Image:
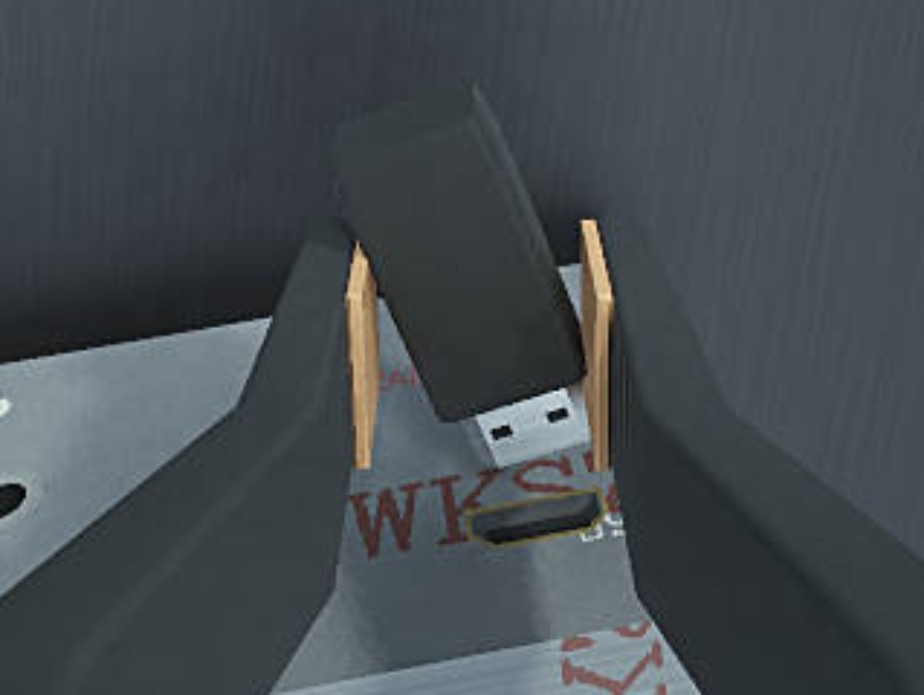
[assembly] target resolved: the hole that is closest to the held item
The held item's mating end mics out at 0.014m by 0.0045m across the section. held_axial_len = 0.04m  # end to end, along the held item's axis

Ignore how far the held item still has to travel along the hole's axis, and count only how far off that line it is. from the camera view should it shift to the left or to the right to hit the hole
to the left
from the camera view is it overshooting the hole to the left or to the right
to the right
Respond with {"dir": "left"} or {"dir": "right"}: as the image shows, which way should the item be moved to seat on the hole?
{"dir": "left"}
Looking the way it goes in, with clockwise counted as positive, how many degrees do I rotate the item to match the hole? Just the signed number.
-7.8
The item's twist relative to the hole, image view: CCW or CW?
CW
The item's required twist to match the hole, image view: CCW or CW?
CCW
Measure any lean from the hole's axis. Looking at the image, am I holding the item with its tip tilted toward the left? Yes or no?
No
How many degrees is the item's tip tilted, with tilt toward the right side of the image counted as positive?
14.0°
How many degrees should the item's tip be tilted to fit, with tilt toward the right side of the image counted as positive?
-14.0°
